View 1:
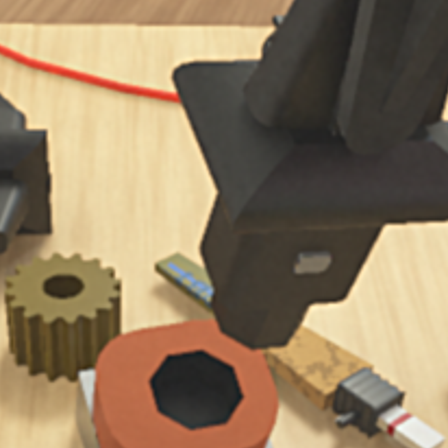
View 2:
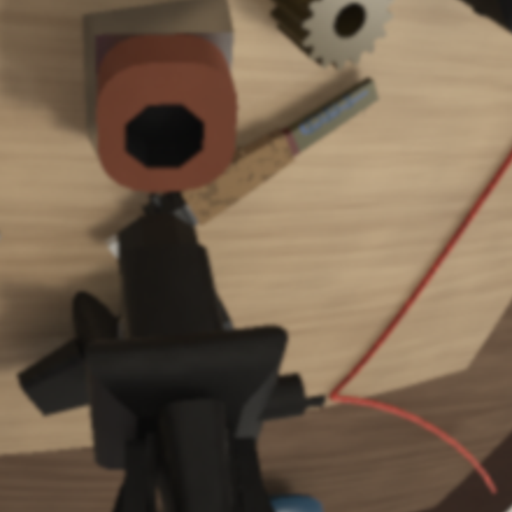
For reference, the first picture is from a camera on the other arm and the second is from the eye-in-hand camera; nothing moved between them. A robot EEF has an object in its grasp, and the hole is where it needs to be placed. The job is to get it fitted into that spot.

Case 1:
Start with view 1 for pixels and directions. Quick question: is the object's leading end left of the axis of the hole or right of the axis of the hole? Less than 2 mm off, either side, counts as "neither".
right
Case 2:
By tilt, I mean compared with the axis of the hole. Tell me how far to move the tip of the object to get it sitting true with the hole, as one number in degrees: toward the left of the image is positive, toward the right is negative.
-4°
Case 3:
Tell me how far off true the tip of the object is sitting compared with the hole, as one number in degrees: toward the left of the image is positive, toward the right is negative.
4°
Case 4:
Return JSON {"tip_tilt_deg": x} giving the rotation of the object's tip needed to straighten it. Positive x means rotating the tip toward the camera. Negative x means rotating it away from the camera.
{"tip_tilt_deg": -6}
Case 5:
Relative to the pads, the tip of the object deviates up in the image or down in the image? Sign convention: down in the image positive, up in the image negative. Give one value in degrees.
+6
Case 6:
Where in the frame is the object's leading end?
(254, 316)
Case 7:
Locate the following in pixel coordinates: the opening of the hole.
(196, 389)
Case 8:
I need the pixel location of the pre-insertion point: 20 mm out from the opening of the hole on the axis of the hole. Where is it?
(212, 326)
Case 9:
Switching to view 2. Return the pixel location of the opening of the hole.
(164, 137)
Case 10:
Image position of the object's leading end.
(155, 238)
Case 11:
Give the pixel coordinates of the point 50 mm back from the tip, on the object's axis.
(192, 480)
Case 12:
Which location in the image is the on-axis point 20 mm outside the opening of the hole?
(171, 196)
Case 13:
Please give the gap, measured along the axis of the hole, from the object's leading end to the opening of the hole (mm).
26.0 mm
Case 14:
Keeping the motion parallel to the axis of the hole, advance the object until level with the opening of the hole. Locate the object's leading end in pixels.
(149, 158)
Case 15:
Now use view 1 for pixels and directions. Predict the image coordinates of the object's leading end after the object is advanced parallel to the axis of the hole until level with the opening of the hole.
(228, 398)
